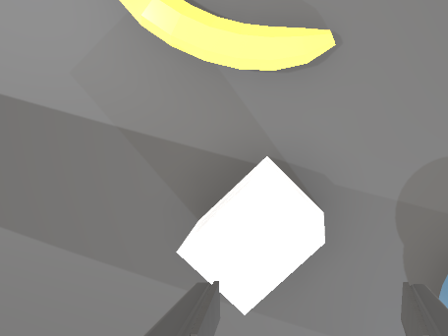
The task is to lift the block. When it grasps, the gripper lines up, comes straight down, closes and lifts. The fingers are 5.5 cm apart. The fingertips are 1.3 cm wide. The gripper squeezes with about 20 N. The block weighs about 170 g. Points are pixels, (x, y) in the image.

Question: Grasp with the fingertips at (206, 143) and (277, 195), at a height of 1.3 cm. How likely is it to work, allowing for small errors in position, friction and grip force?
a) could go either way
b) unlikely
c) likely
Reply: b
